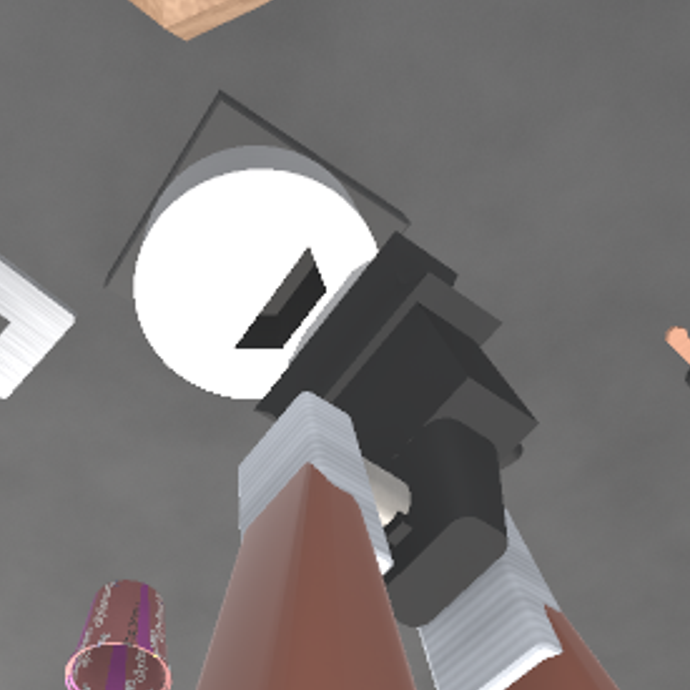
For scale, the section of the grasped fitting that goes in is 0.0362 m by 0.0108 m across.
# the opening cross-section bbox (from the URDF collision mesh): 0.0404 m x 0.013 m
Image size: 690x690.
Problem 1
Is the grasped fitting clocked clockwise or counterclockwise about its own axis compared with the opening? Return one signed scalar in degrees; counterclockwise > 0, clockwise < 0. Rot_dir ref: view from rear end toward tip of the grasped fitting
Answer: -1

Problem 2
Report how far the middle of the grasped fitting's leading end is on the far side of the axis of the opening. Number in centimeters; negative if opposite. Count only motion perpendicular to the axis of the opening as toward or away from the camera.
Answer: -0.1

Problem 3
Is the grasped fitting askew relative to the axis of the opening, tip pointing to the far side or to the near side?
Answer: Far side

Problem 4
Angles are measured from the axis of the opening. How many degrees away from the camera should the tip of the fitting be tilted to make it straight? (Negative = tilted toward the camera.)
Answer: -3°

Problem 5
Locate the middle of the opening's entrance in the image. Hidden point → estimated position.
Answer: (286, 310)

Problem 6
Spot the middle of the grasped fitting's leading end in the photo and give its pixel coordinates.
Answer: (336, 308)

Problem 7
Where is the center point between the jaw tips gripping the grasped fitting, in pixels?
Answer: (374, 490)

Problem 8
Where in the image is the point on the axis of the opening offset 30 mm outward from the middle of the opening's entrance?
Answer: (296, 357)

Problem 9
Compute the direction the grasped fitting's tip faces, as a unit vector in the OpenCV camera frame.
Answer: [0.02, -0.43, 0.90]

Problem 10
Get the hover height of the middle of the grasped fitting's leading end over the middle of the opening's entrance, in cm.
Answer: 1.1 cm

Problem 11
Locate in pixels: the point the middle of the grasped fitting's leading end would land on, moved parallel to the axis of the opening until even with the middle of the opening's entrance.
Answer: (331, 292)

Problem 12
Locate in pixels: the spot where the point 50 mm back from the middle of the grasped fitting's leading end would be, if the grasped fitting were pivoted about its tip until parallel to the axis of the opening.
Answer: (369, 401)
